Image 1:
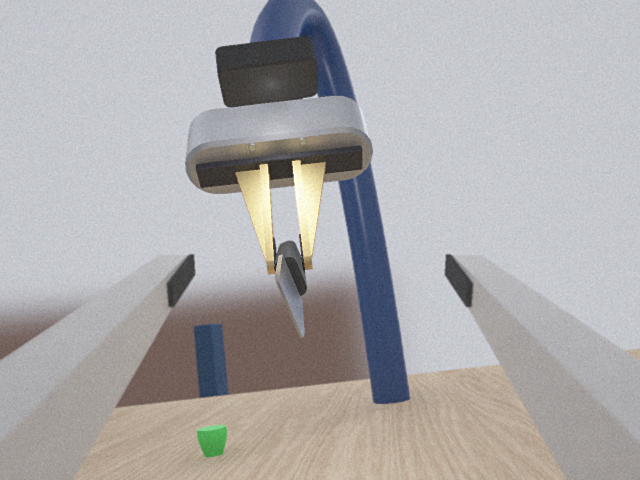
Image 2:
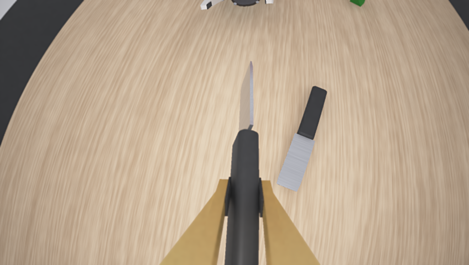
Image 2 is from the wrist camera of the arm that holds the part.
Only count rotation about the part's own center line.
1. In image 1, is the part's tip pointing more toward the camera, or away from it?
Toward
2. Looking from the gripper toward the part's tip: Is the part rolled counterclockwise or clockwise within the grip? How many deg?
15.7 degrees clockwise
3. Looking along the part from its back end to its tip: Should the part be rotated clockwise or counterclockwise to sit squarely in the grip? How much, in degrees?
15.7 degrees counterclockwise
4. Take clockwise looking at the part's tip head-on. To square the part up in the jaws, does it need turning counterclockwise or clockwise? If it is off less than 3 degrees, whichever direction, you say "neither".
Clockwise
